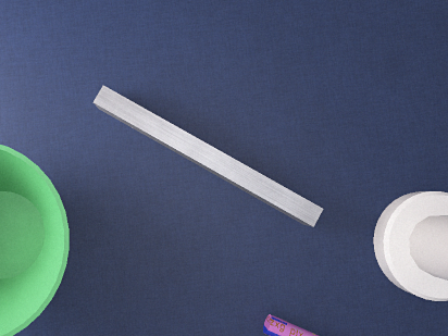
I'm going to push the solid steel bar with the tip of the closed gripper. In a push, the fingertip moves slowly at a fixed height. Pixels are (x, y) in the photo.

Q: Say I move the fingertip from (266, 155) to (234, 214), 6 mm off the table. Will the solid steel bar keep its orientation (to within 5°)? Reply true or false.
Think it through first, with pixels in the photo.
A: In the photo, it goes mostly down.
The center of mass is at (205, 156).
The push's line passes right of the center of mass.
Pushing down, right of the center of mass, turns it clockwise.
Answer: false
